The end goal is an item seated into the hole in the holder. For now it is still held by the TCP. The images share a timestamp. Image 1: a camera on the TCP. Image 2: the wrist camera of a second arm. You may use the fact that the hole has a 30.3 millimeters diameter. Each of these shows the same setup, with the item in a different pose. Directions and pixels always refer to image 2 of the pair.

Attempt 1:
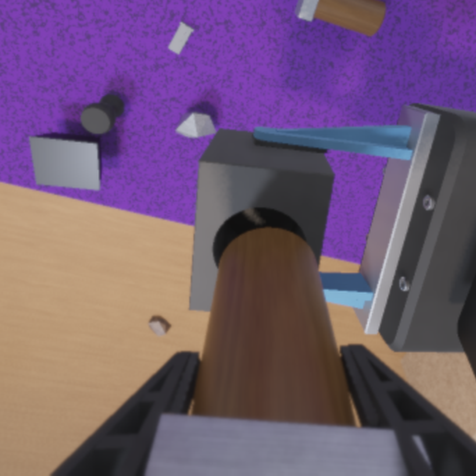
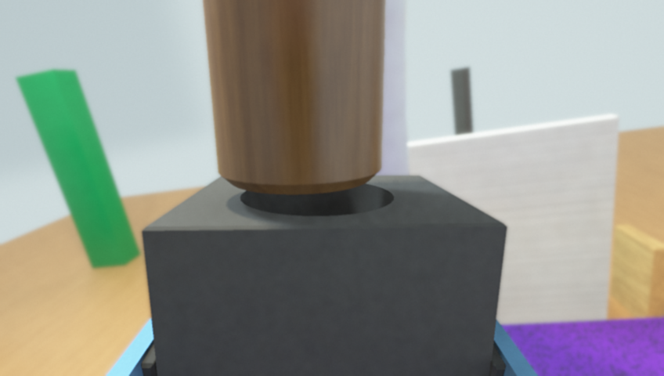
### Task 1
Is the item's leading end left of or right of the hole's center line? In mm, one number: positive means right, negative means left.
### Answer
-3.1
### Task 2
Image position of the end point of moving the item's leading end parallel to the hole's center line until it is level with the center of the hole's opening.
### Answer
(302, 197)

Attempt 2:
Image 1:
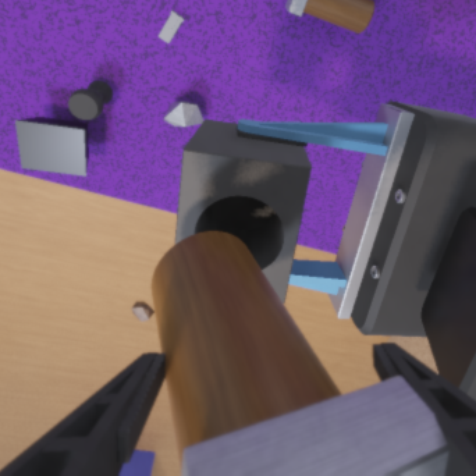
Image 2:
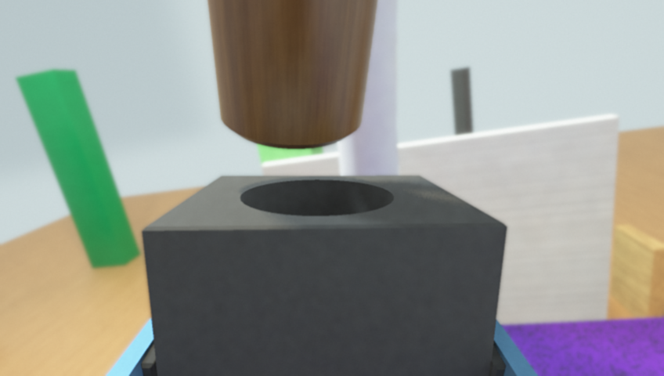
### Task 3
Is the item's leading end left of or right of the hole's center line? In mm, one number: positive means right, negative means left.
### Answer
-5.1
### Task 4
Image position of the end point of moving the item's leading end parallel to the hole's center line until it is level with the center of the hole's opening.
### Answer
(293, 184)

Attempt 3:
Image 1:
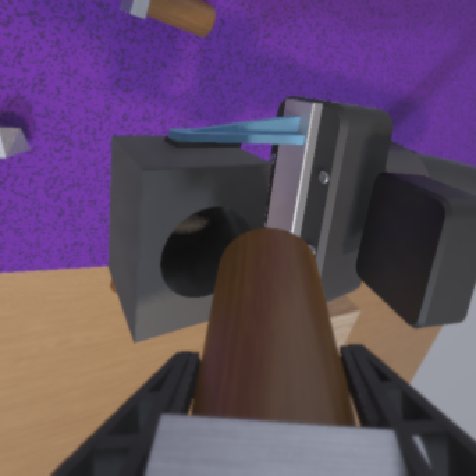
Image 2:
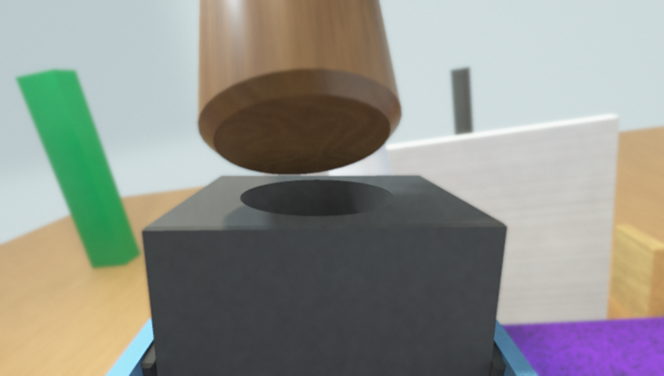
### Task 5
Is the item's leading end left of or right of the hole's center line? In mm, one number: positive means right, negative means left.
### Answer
-2.2
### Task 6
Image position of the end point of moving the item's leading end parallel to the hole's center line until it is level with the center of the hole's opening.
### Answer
(305, 215)

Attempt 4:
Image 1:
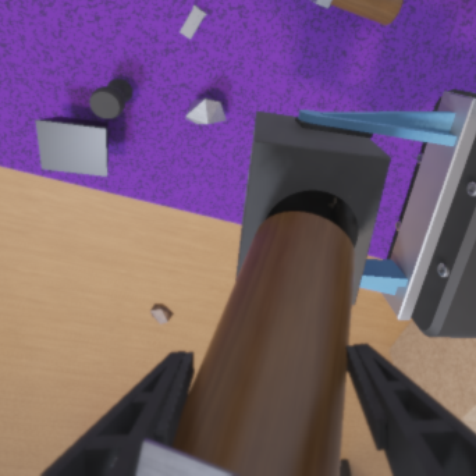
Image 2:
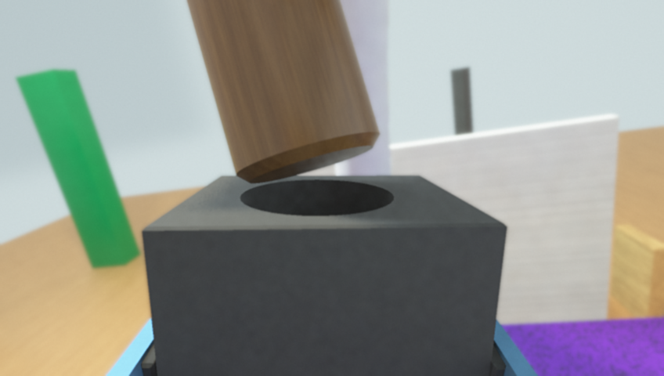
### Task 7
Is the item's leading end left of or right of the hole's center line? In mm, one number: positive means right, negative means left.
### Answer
-1.1
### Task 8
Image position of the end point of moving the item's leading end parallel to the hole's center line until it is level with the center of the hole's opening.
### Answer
(312, 191)

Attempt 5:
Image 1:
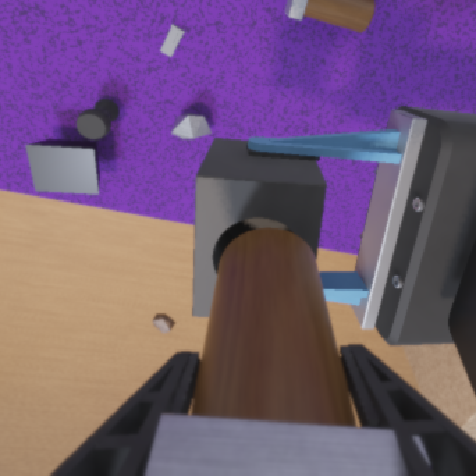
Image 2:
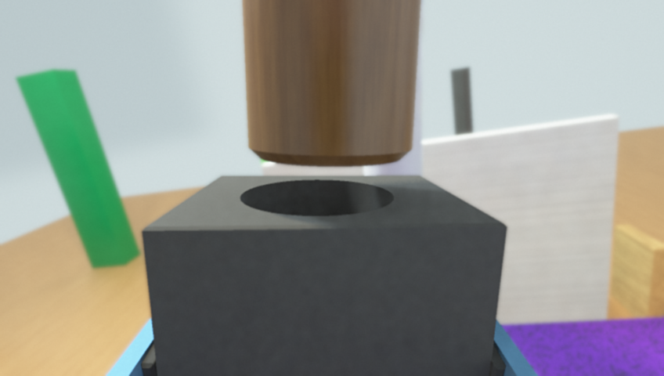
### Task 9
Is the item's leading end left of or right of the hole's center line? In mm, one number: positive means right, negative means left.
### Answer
2.4
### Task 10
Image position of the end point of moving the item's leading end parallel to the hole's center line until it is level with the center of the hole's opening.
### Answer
(330, 197)
